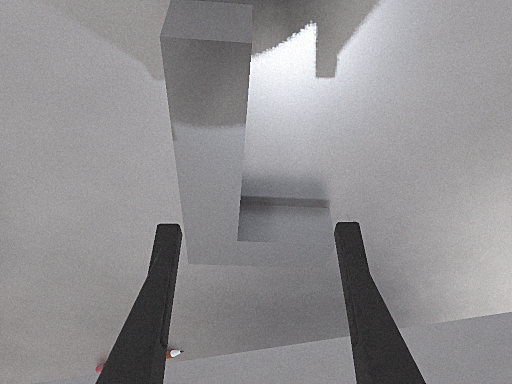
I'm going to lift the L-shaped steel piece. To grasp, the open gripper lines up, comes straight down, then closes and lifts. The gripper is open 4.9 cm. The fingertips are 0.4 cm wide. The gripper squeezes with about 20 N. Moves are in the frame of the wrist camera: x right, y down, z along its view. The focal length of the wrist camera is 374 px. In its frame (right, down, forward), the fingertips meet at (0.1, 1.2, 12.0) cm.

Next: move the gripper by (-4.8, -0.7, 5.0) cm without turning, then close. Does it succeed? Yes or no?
No

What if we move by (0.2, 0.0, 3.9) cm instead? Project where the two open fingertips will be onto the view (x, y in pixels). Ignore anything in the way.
(204, 219) and (320, 218)

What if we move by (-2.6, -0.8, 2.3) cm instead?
(126, 203) and (254, 201)

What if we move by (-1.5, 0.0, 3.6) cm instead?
(161, 220) and (279, 219)

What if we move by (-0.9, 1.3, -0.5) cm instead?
(147, 272) and (307, 271)

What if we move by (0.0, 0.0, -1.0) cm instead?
(174, 232) and (341, 230)

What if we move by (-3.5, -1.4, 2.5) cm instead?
(104, 185) and (231, 184)
